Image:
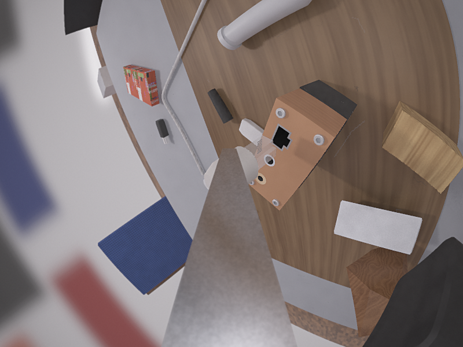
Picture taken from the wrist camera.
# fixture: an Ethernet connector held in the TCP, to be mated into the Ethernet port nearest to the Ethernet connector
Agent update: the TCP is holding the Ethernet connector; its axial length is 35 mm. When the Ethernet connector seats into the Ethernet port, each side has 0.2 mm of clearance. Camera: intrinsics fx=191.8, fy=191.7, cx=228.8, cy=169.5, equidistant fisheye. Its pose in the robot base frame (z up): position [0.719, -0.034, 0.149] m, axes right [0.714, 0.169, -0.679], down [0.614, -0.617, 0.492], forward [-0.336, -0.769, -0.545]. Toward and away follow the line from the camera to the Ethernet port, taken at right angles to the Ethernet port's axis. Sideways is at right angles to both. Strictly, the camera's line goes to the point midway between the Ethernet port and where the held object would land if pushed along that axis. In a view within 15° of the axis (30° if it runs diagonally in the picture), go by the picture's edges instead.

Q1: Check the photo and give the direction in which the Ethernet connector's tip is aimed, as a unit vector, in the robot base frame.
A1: [0.06, 0.12, -0.99]
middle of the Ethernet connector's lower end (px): (267, 147)
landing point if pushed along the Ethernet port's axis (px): (279, 138)

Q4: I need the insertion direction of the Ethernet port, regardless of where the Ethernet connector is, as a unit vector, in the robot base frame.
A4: [0.00, 0.00, -1.00]

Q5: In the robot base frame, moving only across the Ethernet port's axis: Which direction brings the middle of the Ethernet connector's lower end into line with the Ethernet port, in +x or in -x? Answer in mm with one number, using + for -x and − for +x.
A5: -0.3

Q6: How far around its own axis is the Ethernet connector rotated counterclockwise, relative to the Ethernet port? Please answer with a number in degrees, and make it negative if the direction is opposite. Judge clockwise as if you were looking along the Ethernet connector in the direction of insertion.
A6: 15.4

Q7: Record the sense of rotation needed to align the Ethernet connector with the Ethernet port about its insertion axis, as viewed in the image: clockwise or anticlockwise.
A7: clockwise
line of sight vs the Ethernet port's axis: 39.0°
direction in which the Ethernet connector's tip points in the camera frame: [0.73, -0.52, 0.43]
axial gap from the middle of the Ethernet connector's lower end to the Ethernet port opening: 11.6 mm

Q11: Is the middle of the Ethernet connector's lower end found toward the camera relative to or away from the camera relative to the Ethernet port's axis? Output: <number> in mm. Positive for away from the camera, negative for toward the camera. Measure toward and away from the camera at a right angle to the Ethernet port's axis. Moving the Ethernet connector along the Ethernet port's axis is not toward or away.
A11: 0.7

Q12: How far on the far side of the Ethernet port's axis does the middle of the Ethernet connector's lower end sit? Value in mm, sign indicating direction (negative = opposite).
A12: 0.7

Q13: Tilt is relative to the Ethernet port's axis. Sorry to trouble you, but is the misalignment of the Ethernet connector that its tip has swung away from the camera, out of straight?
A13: No

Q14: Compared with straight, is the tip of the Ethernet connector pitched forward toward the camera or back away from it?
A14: The tip is pitched forward toward the camera.

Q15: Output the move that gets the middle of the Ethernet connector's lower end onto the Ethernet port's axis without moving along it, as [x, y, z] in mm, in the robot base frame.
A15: [0.3, 0.6, 0.0]
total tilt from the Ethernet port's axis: 7.4°
